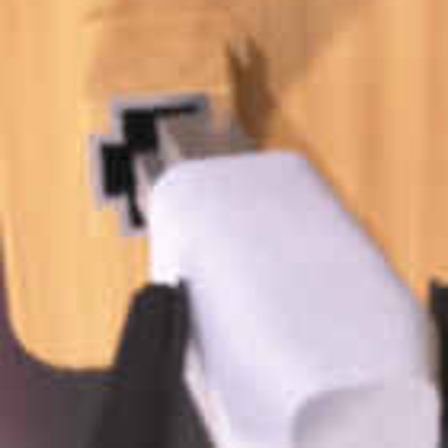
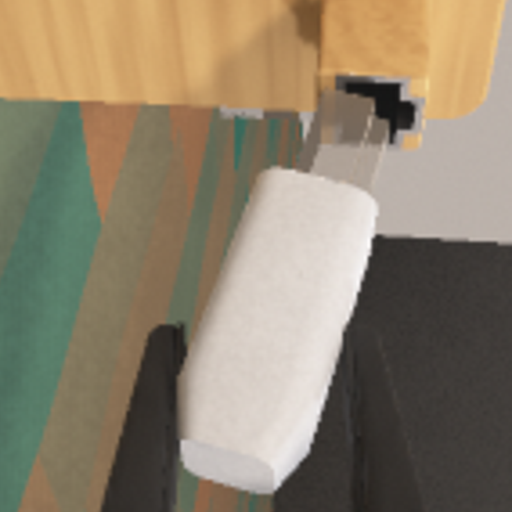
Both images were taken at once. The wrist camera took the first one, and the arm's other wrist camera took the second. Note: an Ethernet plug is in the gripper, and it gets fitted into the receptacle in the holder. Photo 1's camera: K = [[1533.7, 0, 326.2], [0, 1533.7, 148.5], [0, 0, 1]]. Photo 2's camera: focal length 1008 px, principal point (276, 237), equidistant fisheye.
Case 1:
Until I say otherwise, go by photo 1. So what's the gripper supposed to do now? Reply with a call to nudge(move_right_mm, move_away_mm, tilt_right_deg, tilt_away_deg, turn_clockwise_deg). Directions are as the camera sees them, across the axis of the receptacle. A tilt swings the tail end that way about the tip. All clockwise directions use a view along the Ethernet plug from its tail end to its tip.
nudge(-2.9, 0.1, -12, -1, -2)
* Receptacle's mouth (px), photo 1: (163, 167)
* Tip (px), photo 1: (195, 171)
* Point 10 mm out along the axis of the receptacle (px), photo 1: (163, 210)
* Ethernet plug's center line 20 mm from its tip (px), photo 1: (250, 264)
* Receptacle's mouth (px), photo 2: (370, 113)
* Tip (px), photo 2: (347, 122)
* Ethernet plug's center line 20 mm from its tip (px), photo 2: (304, 246)
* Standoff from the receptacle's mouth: 1.7 mm
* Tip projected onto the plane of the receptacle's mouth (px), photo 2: (347, 112)
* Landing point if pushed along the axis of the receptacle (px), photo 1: (194, 164)
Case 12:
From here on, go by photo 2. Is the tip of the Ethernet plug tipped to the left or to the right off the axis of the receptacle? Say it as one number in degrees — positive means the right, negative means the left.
12
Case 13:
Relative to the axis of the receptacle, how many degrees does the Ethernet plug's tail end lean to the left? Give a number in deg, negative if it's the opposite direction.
12
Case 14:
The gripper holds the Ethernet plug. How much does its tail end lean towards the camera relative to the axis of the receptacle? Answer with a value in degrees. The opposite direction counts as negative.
1
